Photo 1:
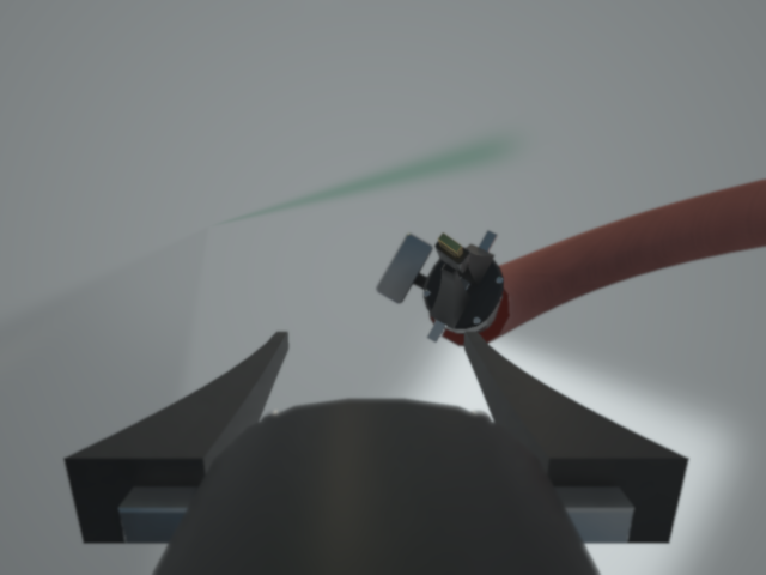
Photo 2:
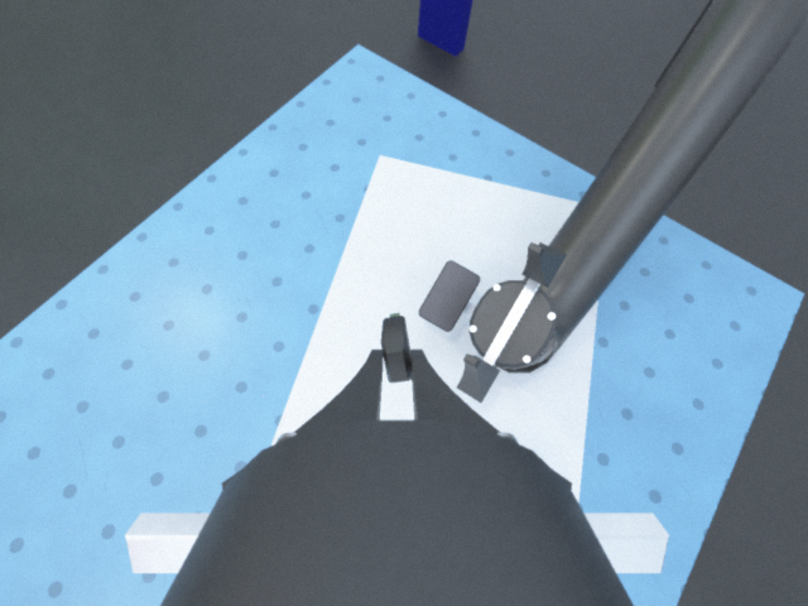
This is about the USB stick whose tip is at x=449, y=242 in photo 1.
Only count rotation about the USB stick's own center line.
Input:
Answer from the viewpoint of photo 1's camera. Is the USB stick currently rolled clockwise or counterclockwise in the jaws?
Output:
Clockwise

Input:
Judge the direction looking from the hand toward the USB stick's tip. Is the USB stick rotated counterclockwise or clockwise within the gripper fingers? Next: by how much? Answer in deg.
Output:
9.4° counterclockwise

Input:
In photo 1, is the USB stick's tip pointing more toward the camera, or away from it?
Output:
Toward
